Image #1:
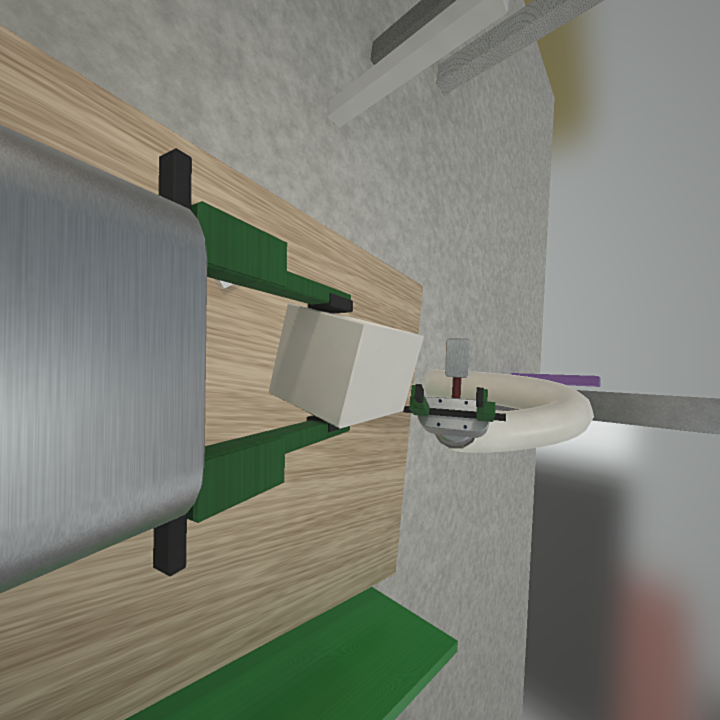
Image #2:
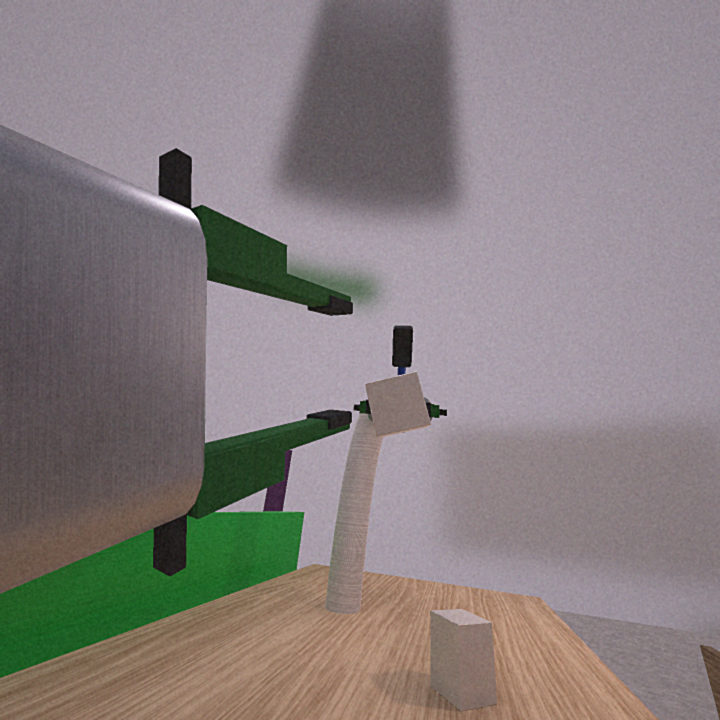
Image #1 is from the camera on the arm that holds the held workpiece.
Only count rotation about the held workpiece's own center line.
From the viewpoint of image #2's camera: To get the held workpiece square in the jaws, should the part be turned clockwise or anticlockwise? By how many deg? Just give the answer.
clockwise, 16°
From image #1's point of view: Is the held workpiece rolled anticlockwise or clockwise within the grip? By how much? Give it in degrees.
clockwise, 16°
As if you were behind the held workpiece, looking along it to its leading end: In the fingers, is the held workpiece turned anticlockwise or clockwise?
clockwise
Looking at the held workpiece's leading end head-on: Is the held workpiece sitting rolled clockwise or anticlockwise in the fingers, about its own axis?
anticlockwise
